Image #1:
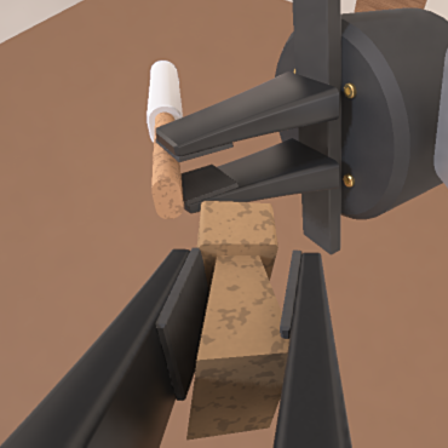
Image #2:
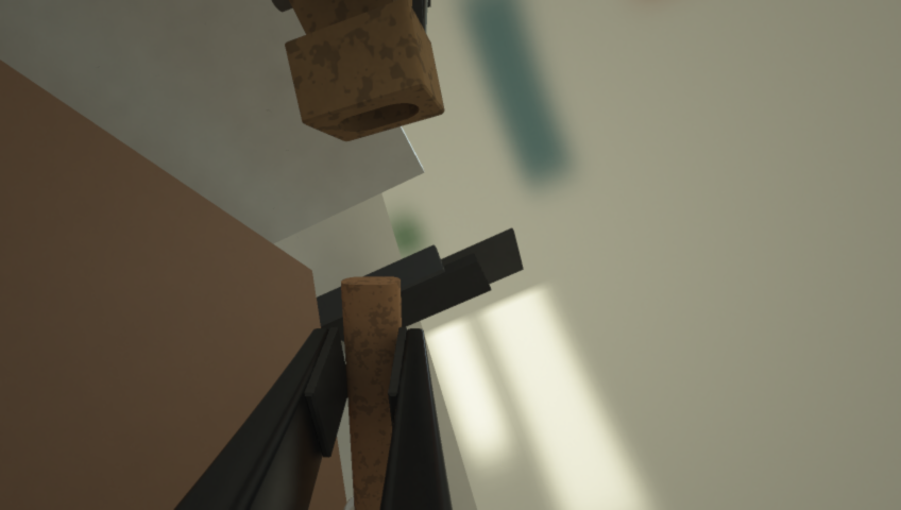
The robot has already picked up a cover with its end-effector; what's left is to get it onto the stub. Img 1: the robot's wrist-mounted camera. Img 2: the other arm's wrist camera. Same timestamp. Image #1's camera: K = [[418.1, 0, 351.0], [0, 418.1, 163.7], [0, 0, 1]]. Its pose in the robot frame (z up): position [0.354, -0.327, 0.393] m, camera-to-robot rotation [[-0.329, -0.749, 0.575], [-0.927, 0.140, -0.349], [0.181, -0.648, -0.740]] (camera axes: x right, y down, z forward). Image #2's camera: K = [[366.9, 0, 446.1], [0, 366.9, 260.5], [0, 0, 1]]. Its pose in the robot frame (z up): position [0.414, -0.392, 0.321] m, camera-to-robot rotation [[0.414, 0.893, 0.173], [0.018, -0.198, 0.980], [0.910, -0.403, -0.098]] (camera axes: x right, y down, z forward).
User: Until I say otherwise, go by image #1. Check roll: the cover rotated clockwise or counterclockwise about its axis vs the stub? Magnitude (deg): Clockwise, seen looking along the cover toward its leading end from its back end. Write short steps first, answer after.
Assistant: Across its leading end, its midline runs from [198, 234] to [265, 235]
Matched to the stub, that would run from [198, 239] to [265, 231]
So it's rolled about 12° clockwise
Answer: 12 degrees clockwise
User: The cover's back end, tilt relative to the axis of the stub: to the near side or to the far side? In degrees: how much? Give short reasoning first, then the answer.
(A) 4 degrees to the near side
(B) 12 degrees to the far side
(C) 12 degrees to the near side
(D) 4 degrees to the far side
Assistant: Leading end at [232, 235]
30 mm back along its center line: [237, 379]
If it were straight, that would be at [261, 348]
The difference has a component of 28.9 px to the far side
At about 4.68 px/mm, that's 28.9 / 4.68 = 6.2 mm
Its back end leans asin(6.2 / 30) = 12° that way, so its leading end points to the near side
Answer: B
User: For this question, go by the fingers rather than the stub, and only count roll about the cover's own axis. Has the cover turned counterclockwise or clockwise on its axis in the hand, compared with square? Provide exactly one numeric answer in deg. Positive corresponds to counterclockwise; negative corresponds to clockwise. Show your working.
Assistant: Across its leading end, its midline runs from [198, 234] to [265, 235]
Square in the fingers, that would run from [198, 240] to [265, 230]
So it's rolled about 14° clockwise
Answer: -14
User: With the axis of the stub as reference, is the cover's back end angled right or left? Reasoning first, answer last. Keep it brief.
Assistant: Leading end at [232, 235]
30 mm back along its center line: [237, 379]
If it were straight, that would be at [261, 348]
The difference has a component of 25.9 px left
At about 7.05 px/mm, that's 25.9 / 7.05 = 3.7 mm
Its back end leans asin(3.7 / 30) = 7° that way, so its leading end points right
Answer: left
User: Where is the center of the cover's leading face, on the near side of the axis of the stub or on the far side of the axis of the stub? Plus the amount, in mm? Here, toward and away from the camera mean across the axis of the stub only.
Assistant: 5.5 mm to the near side
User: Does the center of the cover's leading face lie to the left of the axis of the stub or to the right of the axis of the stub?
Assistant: right
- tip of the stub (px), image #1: [168, 199]
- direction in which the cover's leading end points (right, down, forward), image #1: [-0.24, -0.60, 0.76]
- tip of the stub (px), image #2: [370, 280]
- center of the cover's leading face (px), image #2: [378, 118]
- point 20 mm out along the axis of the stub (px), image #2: [366, 180]
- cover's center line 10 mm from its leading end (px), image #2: [364, 52]
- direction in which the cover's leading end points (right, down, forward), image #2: [0.20, 0.98, 0.07]
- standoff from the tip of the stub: 29.1 mm
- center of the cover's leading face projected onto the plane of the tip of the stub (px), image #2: [384, 299]
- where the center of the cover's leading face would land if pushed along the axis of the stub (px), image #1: [217, 174]
